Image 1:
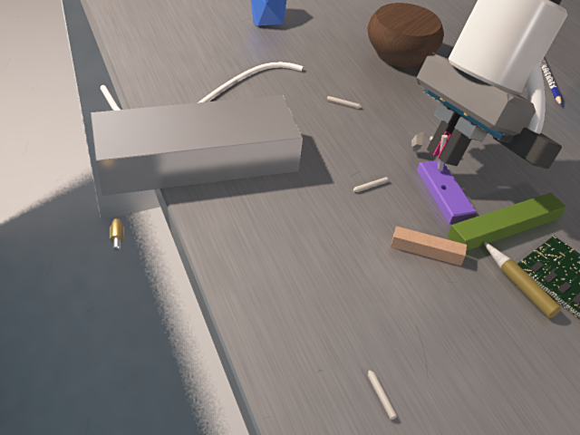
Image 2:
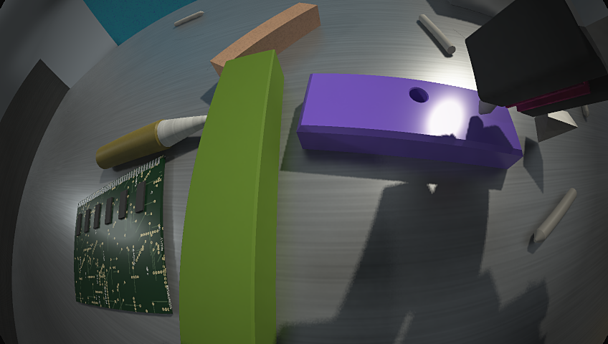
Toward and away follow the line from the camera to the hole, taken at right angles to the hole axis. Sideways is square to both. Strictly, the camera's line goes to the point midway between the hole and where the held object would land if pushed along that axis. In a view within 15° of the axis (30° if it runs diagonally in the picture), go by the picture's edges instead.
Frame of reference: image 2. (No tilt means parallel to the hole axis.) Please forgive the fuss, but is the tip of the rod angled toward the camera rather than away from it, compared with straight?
Yes

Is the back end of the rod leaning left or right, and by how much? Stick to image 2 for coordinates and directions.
Right, 7°

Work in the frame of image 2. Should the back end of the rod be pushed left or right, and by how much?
Left, 7°

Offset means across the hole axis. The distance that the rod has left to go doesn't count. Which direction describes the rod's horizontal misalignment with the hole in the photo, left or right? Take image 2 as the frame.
Right

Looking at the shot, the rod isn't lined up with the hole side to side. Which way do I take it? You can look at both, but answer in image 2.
Left

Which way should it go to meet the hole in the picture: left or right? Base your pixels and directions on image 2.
Left
